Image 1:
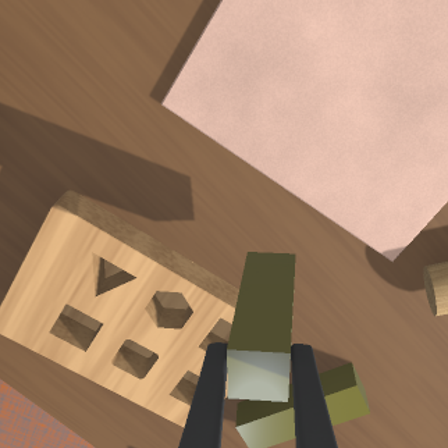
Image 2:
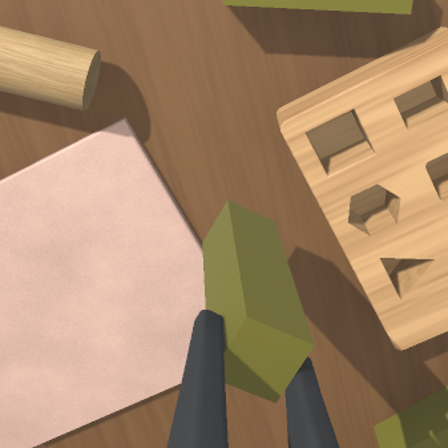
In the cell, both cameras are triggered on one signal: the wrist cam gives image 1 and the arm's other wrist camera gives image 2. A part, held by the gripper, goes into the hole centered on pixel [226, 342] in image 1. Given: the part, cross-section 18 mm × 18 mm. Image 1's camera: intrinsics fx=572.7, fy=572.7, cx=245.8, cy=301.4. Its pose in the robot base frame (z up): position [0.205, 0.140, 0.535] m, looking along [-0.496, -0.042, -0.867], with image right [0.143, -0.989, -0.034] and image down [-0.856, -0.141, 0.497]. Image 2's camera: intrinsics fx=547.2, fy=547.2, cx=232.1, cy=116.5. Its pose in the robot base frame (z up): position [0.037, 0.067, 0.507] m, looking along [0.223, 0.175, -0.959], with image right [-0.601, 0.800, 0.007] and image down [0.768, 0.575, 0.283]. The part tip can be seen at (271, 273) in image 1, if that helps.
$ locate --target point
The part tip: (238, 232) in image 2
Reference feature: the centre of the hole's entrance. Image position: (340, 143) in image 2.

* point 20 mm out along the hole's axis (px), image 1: (223, 370)
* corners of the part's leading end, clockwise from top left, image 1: (247, 251), (295, 253), (293, 295), (247, 293)
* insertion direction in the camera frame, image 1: [0.03, -0.50, 0.87]
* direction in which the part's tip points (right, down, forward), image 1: [0.10, -0.52, 0.85]
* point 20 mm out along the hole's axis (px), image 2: (353, 164)
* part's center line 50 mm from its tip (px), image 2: (256, 329)
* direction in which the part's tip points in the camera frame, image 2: [-0.08, -0.28, 0.96]
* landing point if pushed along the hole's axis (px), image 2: (237, 214)
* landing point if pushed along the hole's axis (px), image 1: (270, 258)
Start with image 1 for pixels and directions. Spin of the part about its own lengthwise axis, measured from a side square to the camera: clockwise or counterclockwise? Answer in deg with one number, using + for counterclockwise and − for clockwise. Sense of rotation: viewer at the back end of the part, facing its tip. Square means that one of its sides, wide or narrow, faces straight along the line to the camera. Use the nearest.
5.1
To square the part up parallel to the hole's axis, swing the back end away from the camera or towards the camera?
towards
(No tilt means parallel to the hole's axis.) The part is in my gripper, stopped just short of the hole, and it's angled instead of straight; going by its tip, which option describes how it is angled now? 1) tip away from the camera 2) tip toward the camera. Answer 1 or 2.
2
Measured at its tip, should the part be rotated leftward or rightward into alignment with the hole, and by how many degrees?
Leftward, 3.5°
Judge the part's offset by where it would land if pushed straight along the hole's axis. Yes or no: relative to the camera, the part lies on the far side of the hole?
No
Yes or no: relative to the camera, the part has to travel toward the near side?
No
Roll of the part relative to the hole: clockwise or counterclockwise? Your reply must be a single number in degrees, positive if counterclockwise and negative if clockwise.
33.5
